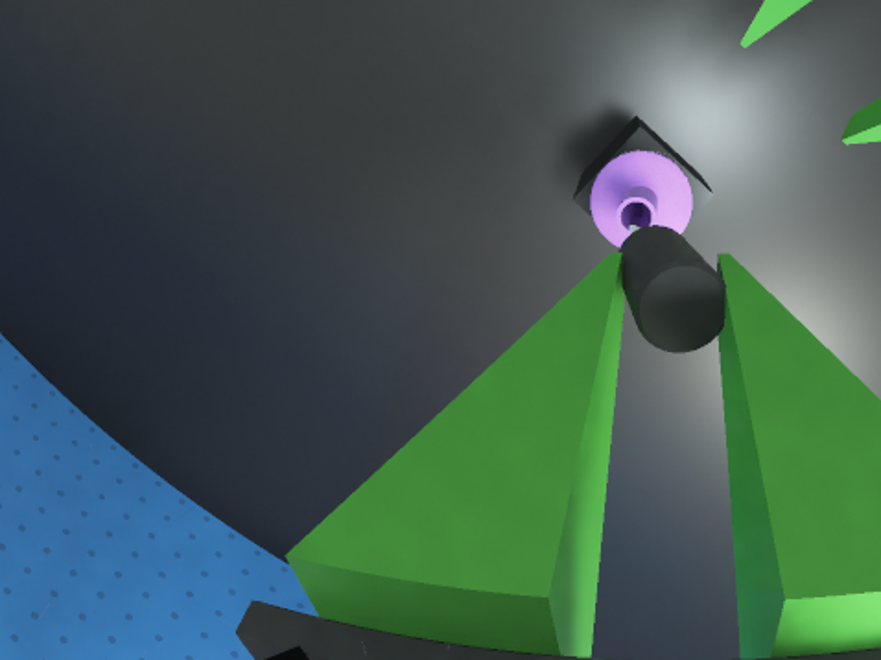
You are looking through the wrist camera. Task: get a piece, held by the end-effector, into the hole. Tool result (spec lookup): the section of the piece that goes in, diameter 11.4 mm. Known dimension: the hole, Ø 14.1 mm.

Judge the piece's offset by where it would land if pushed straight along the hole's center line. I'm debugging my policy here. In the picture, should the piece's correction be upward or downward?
Downward
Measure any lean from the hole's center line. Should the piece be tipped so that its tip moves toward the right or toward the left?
Its tip should move toward the right.
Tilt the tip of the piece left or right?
Right
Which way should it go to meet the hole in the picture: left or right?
Left
